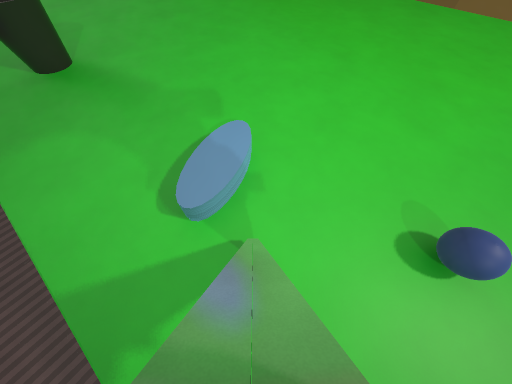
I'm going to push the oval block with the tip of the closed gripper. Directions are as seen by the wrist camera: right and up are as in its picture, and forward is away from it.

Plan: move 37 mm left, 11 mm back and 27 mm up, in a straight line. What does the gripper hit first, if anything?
Nothing

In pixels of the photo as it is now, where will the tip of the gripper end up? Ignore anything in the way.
[201, 216]
